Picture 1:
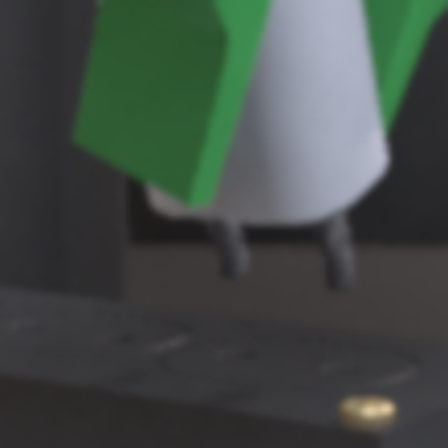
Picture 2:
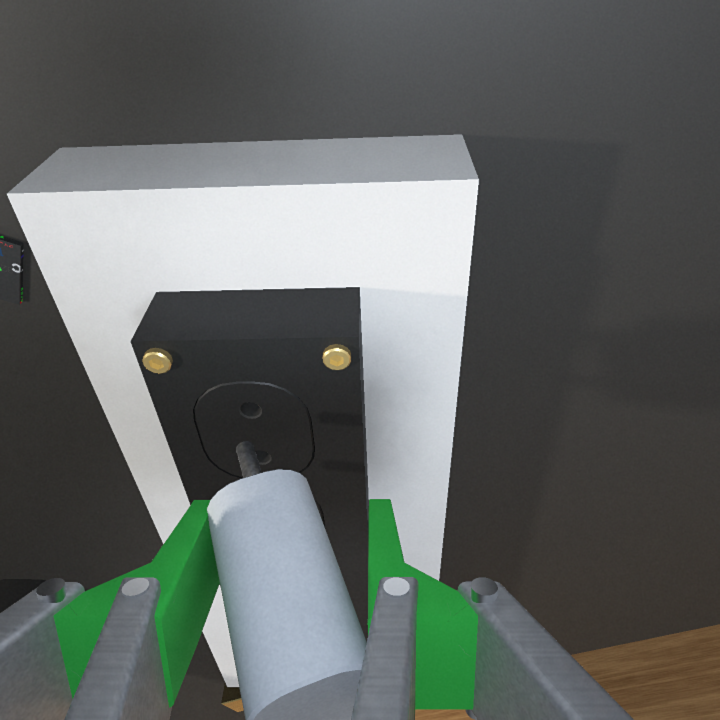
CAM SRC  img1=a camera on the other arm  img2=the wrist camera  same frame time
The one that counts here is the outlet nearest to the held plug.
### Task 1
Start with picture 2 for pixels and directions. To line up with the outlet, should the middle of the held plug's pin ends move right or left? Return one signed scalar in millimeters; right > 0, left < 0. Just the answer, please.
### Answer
0
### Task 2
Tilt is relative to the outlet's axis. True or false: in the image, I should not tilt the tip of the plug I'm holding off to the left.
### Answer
True
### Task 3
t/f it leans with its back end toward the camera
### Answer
true
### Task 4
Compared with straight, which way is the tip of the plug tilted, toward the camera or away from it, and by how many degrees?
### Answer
Away from the camera, 6°
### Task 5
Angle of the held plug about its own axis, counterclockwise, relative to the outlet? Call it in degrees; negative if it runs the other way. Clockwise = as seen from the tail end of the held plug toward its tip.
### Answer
-1
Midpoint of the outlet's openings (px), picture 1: (288, 361)
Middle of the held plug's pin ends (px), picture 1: (287, 279)
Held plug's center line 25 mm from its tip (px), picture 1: (254, 121)
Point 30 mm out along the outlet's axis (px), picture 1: (290, 157)
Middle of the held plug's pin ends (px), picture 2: (250, 470)
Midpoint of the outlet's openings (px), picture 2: (255, 434)
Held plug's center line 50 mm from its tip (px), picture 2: (302, 659)
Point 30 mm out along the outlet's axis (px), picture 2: (236, 529)
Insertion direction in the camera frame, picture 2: [0.01, -0.63, 0.77]
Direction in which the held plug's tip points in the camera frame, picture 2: [-0.34, -0.59, 0.73]
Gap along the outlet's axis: 12 mm
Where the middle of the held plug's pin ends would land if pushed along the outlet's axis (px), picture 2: (257, 435)
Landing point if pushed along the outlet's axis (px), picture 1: (286, 362)
